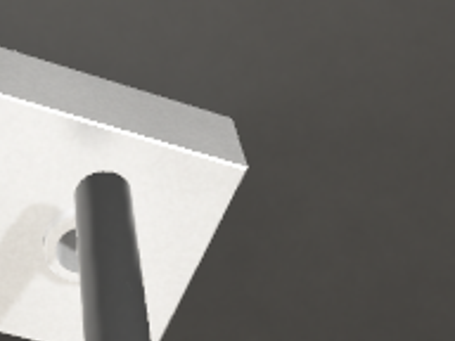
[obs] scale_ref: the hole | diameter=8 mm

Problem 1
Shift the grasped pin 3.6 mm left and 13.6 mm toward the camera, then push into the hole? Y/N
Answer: No. That move goes the wrong way. Tilt the grasped pin's rear end 5° toward the camera, pivoting on its tip. Move the grasped pin 3.6 mm left and 13.6 mm away from the camera. Then guide it straight in.
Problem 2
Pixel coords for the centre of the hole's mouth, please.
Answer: [82, 250]
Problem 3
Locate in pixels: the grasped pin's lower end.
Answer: [102, 196]
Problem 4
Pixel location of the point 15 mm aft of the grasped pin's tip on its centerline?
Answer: [109, 266]
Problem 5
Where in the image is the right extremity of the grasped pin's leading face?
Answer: [131, 192]
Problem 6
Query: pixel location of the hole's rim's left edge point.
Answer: [55, 253]
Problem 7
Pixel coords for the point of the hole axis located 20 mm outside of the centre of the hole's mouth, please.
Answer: [89, 332]
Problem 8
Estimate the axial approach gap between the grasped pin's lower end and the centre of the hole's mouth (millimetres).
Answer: 8.4 mm
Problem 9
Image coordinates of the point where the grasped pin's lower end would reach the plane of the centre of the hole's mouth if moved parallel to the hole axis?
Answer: [98, 165]
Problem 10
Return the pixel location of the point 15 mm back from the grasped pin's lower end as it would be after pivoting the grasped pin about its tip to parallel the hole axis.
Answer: [110, 258]
